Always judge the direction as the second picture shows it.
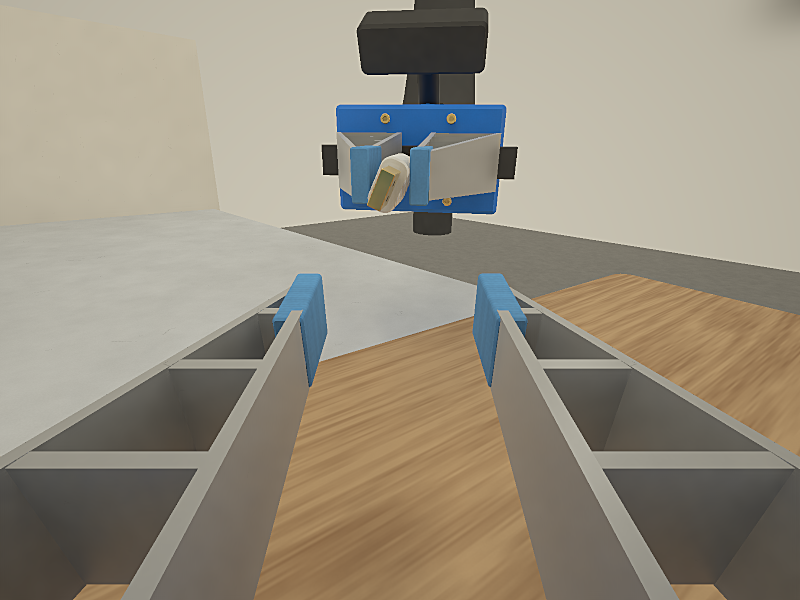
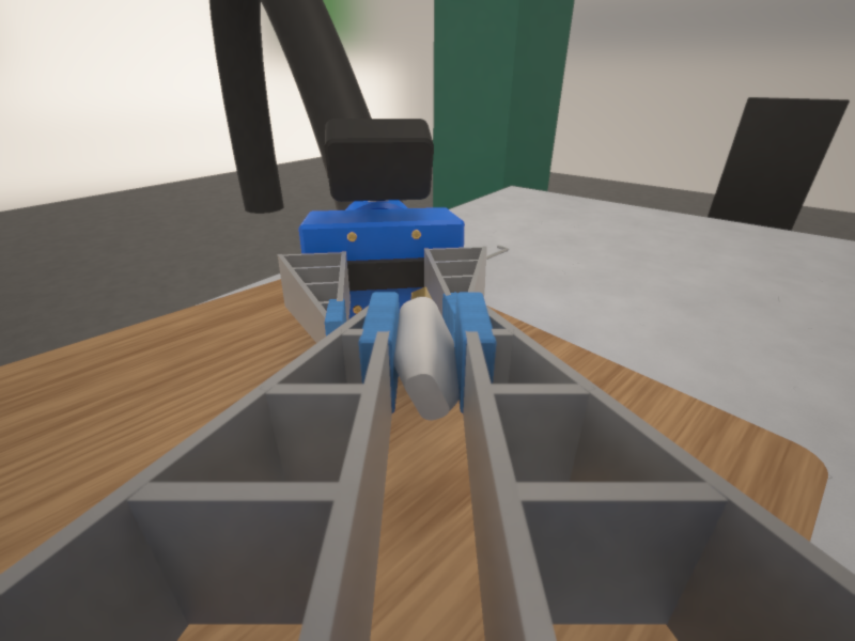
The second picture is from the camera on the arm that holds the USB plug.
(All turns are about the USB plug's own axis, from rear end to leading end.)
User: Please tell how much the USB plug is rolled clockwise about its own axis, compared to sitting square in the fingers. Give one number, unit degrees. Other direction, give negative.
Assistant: -24
